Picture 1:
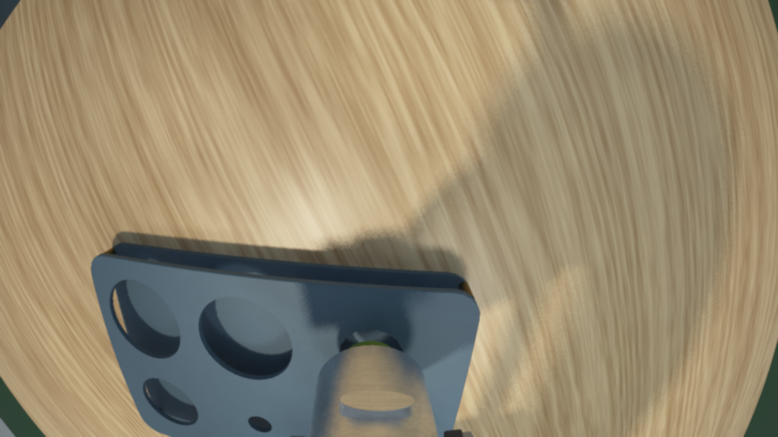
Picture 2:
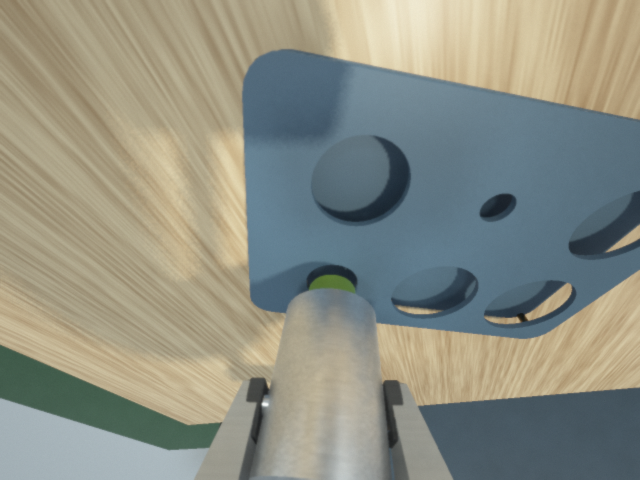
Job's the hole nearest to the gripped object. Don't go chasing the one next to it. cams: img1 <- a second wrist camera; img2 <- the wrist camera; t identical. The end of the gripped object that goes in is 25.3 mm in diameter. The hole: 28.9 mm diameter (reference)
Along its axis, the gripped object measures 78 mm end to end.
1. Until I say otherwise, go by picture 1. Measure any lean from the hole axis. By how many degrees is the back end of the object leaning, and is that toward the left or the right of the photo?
4°, toward the right.

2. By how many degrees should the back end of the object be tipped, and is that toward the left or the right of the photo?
4°, toward the left.
